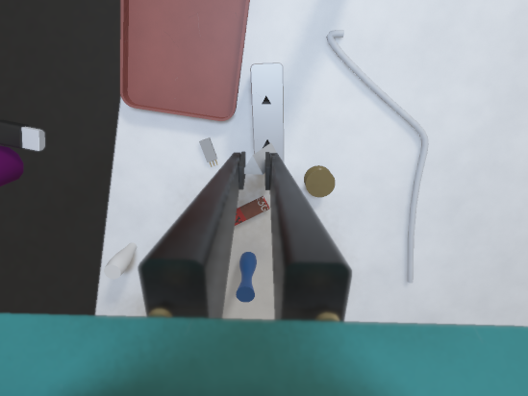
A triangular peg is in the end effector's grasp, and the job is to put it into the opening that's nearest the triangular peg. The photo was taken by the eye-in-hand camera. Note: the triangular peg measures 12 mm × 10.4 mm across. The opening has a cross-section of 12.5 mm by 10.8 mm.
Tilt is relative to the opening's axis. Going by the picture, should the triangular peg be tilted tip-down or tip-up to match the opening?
tip-up
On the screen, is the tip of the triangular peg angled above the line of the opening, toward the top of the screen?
No
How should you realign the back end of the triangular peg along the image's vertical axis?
Tilt it down
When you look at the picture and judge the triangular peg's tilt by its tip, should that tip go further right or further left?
The tip should go further left.
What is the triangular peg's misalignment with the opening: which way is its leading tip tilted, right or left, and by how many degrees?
Right, 8.7 degrees
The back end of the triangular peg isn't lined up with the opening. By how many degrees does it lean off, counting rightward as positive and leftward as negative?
-8.7°
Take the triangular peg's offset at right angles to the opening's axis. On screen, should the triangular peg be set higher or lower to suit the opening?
lower
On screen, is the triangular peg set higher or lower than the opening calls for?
higher
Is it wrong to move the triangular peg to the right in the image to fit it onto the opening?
Yes
